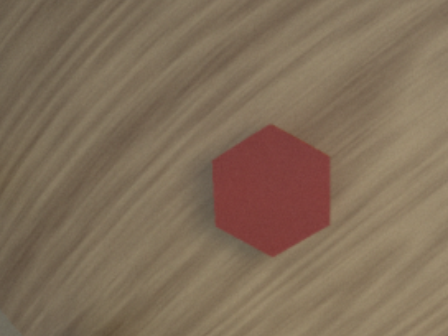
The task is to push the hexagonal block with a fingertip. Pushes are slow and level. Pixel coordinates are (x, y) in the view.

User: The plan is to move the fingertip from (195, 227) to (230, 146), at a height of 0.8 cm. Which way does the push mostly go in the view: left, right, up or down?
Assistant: up

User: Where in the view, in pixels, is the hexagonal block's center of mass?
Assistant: (272, 190)

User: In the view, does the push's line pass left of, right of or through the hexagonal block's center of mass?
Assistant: Left of it

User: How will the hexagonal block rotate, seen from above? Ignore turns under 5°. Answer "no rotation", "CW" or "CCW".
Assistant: CW
